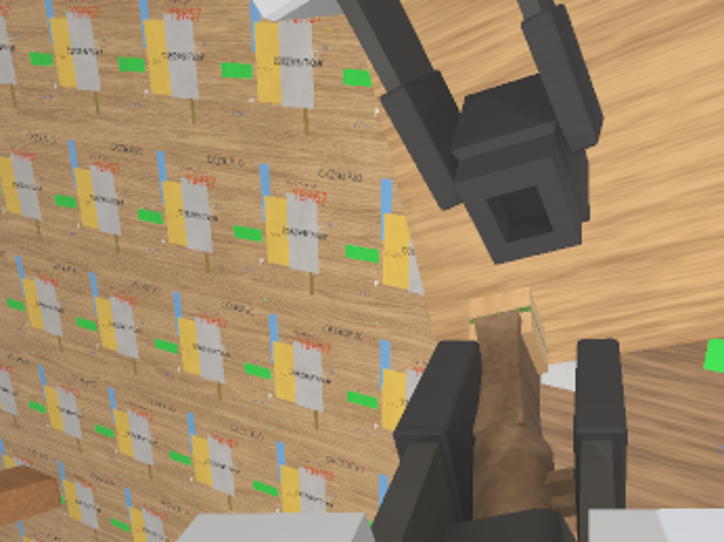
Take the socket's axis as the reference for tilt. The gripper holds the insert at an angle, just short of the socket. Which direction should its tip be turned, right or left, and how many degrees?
Right, 6 degrees
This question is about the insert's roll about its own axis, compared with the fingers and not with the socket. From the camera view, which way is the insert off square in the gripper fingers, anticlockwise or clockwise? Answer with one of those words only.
anticlockwise
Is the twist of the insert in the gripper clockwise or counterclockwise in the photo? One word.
counterclockwise
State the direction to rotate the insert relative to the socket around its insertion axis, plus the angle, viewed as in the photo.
counterclockwise, 5°
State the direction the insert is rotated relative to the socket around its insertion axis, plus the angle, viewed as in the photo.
clockwise, 5°
